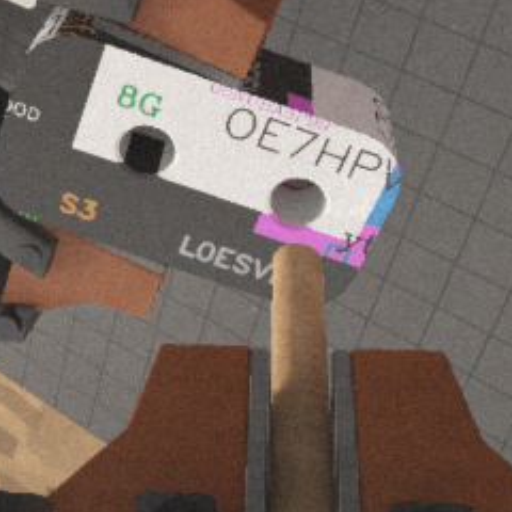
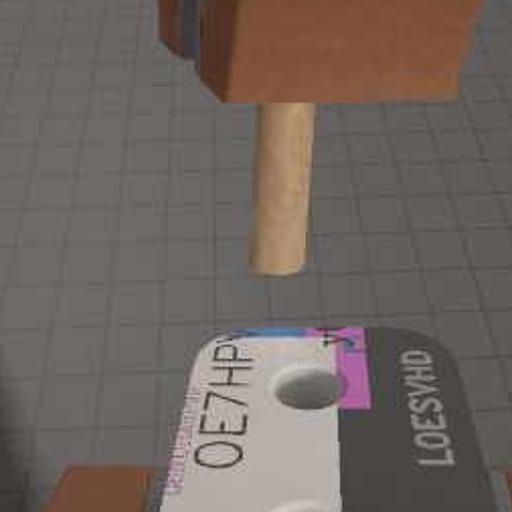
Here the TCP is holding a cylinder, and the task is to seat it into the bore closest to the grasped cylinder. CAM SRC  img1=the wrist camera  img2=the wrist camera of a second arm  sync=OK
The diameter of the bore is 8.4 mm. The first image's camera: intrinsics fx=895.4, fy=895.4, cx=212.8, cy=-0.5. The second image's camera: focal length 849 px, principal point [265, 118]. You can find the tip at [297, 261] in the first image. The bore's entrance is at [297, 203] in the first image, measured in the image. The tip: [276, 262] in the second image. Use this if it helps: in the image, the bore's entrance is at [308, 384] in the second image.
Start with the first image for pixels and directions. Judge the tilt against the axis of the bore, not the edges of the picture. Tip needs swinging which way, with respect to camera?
Away from the camera.
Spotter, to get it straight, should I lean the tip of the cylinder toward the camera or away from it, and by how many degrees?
Away from the camera, 5°
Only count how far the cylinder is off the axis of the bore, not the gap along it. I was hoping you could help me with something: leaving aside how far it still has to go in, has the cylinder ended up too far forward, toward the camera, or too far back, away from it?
forward
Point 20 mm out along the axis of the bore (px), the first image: [298, 298]
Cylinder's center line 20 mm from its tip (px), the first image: [300, 396]
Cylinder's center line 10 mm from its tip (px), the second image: [281, 179]
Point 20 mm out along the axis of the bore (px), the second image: [304, 235]
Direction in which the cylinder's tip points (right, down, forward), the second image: [-0.05, 0.96, 0.28]
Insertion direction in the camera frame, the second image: [0.04, 0.95, 0.31]
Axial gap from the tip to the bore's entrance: 17 mm
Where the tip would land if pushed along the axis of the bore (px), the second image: [281, 392]
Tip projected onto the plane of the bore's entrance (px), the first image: [296, 183]
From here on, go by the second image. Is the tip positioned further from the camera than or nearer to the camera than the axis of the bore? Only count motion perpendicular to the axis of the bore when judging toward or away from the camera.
Nearer
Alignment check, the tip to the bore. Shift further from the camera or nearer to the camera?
Further
